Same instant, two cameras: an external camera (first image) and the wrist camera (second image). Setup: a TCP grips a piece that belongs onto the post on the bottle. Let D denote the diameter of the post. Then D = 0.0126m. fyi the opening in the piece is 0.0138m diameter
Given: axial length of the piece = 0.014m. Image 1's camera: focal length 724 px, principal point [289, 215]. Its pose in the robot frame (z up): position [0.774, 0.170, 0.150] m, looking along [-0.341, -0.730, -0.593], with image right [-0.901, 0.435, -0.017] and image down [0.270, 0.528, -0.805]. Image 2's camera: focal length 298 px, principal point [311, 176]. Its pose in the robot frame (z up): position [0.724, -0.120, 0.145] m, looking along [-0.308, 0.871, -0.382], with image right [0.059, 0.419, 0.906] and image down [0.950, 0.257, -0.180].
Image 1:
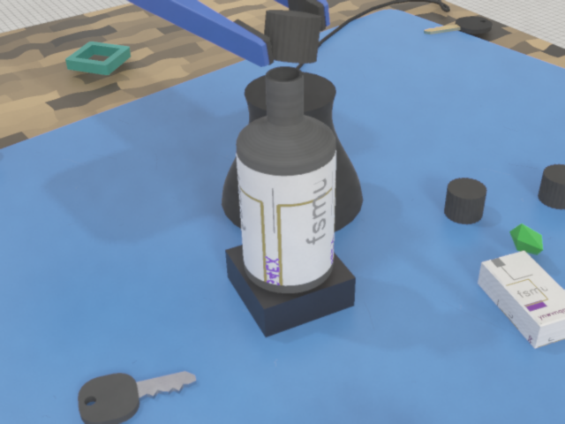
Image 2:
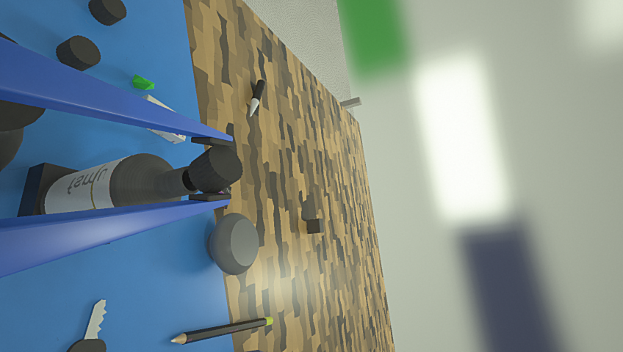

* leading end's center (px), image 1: [289, 58]
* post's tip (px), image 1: [284, 74]
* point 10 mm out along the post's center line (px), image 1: [283, 45]
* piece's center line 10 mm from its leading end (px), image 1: [292, 26]
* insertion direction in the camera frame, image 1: [0.02, 0.81, 0.59]
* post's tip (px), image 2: [191, 179]
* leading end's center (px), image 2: [206, 176]
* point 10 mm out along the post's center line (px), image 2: [209, 175]
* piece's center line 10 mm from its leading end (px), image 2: [220, 166]
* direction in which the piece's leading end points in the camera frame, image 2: [-0.78, 0.43, 0.46]
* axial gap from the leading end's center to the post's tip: 6 mm
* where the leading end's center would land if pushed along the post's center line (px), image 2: [195, 179]
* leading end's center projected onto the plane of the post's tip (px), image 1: [289, 76]

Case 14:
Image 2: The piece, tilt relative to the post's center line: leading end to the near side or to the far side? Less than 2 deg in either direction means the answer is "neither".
far side

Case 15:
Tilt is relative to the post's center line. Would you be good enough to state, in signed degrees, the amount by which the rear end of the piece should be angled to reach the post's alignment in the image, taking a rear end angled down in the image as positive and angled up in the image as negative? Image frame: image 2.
+16°

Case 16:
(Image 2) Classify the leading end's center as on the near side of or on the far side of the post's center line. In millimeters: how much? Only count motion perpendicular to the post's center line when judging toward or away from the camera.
2 mm to the far side

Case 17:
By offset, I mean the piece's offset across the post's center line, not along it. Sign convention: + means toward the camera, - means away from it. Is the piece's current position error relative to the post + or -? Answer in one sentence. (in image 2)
The error is -.
